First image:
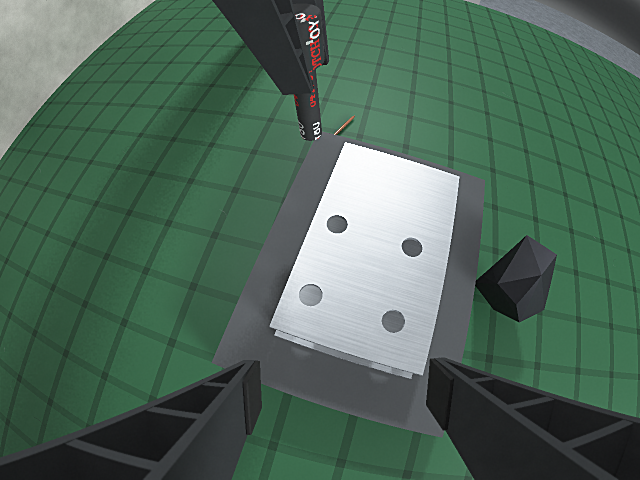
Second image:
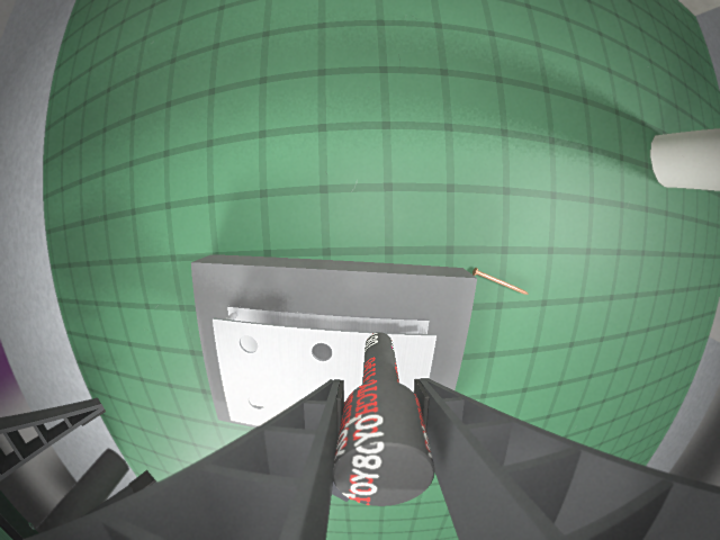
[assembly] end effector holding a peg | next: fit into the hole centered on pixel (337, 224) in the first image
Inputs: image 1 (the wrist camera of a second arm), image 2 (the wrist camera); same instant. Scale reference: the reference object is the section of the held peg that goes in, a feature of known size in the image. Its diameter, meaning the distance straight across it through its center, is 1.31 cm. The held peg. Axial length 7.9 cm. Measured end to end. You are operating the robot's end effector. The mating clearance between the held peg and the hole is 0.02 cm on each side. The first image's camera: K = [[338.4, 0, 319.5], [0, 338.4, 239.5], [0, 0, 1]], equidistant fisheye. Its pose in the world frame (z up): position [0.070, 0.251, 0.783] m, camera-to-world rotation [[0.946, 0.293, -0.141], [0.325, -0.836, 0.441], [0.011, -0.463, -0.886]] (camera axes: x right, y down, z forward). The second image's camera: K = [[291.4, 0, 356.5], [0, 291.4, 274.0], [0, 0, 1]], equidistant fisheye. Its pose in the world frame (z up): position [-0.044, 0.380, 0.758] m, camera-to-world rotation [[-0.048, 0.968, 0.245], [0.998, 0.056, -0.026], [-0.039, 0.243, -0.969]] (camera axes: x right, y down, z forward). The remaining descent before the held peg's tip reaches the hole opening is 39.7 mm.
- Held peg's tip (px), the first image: [311, 133]
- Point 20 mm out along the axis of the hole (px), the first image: [338, 206]
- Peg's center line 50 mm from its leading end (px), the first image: [301, 63]
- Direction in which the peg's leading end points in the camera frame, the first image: [0.07, 0.47, 0.88]
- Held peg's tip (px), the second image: [379, 345]
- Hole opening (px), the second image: [321, 352]
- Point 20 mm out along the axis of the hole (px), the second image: [316, 369]
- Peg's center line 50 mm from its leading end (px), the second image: [381, 409]
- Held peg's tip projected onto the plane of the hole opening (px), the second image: [377, 313]
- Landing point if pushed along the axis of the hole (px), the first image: [311, 174]
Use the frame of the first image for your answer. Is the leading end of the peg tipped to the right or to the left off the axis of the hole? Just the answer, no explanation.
Right
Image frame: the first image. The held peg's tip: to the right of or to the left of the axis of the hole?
Left
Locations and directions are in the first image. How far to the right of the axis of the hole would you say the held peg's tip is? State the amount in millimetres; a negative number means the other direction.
-17.9
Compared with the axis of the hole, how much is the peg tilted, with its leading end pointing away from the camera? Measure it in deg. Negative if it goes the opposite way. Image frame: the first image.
0
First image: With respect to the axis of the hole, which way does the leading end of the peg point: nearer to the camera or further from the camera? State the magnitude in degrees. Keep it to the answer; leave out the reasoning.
0°
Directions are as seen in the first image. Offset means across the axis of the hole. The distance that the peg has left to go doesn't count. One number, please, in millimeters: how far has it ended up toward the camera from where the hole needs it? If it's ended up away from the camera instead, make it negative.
-39.2 mm
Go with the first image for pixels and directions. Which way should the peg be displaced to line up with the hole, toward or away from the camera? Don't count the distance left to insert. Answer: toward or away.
toward
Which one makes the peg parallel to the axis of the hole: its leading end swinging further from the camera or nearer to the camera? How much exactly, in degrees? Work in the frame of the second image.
Nearer, 5°
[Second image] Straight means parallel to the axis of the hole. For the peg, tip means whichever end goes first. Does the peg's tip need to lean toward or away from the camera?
It needs to lean toward the camera.
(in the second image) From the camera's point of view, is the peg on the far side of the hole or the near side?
The near side
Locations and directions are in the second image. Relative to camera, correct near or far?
Far
